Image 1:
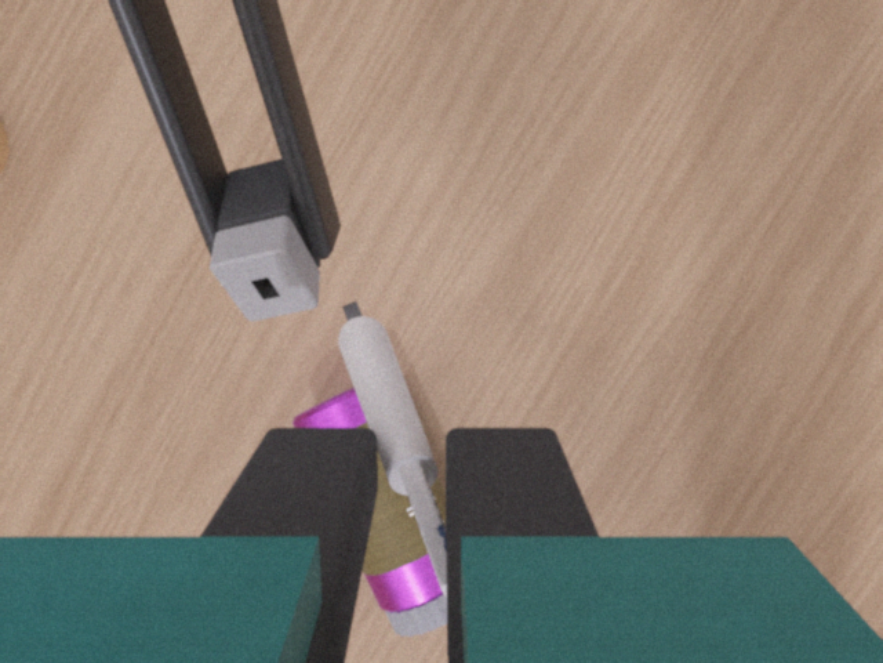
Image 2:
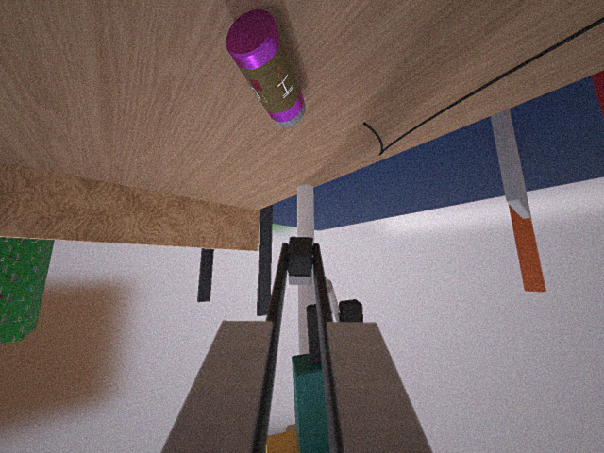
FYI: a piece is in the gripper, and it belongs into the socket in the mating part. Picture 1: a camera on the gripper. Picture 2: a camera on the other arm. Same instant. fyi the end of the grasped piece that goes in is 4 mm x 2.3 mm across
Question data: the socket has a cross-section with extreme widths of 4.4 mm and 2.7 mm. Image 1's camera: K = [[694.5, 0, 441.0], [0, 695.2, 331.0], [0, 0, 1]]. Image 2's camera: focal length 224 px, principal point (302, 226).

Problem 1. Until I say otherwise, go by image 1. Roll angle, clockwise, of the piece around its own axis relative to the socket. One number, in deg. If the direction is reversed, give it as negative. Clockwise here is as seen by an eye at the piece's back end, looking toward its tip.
3.2
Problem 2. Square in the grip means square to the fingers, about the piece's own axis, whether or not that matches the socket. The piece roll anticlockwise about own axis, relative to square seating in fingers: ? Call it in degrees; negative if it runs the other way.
11.3
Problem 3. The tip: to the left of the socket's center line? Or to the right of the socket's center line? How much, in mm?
13.3 mm right
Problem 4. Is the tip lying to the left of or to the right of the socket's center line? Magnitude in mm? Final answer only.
13.3 mm right
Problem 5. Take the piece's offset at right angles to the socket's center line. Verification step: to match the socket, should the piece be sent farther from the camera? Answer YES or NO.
YES
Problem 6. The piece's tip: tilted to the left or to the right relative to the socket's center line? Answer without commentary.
left
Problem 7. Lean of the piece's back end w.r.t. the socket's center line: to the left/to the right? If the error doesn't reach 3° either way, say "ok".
right
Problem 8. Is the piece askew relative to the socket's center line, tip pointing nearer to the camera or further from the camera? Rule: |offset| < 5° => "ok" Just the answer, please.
further
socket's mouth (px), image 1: (265, 288)
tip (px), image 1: (352, 311)
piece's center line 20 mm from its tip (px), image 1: (390, 413)
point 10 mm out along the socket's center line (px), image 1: (259, 339)
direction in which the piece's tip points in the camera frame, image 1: [-0.33, -0.69, 0.65]
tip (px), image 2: (324, 279)
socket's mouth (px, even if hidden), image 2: (300, 275)
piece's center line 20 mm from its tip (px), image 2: (331, 299)
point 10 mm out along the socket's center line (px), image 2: (301, 286)
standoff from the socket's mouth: 5.9 mm
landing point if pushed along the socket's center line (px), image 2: (324, 272)
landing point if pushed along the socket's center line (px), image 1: (353, 282)
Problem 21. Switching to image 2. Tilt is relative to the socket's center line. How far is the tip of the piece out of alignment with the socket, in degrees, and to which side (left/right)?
16.2 degrees, left
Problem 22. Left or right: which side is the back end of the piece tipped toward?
Right
